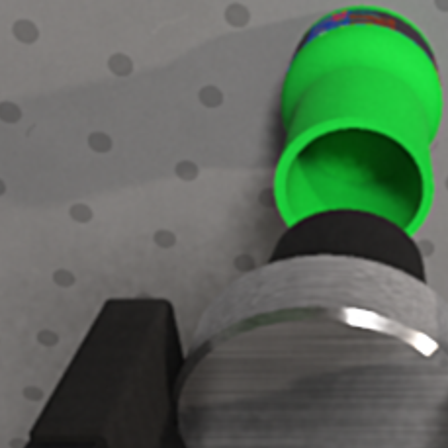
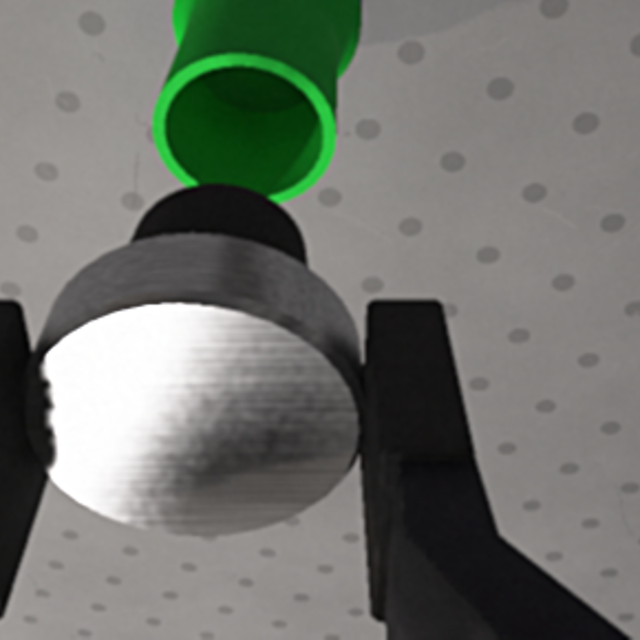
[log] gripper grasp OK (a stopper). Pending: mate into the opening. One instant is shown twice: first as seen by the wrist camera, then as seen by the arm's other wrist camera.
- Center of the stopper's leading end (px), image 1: x=347, y=271
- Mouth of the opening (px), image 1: x=354, y=190
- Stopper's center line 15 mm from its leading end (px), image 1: x=337, y=342
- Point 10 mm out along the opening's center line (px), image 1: x=352, y=217
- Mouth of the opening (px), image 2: x=243, y=135
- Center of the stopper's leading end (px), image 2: x=219, y=256
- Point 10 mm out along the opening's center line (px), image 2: x=236, y=170
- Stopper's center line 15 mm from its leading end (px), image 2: x=207, y=334
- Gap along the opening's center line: 28 mm
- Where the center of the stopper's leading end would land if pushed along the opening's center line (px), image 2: x=243, y=140
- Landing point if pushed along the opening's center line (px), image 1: x=355, y=185
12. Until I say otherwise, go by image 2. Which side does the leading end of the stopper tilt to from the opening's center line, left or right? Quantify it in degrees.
2 degrees left
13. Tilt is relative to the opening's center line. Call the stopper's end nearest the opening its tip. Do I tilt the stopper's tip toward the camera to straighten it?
Yes.
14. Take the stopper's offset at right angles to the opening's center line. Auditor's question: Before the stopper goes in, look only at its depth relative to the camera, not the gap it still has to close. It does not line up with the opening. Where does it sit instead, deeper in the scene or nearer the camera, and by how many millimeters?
Deeper in the scene, 1 mm
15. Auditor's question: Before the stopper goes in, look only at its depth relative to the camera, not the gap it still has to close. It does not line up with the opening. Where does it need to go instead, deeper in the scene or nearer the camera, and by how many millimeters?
Nearer the camera, 1 mm
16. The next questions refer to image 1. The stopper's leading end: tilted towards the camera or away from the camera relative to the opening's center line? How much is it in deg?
4 degrees towards
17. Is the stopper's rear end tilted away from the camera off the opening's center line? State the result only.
Yes
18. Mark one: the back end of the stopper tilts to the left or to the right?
left
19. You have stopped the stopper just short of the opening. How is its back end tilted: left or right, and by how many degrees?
Left, 2°
